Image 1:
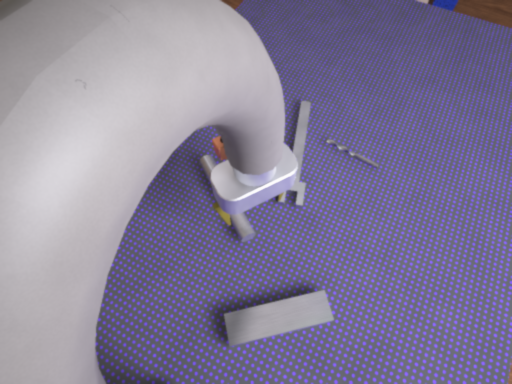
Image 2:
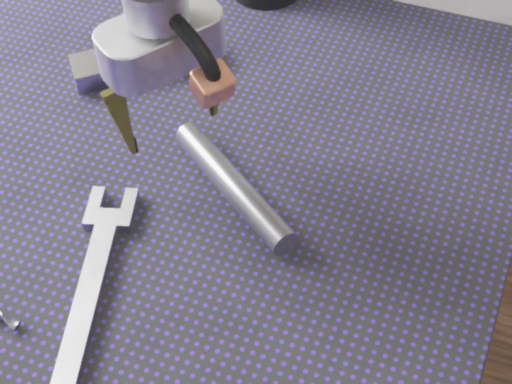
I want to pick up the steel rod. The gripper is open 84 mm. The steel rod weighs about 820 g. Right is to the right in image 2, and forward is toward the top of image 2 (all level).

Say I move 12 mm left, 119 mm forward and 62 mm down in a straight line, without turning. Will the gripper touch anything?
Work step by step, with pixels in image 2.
Path of the gripper's tip: (175, 133) to (176, 98)
Height above the table: 47 mm to -15 mm
After 103 mm, a finger hits the table at (143, 121).
Answer: Yes.
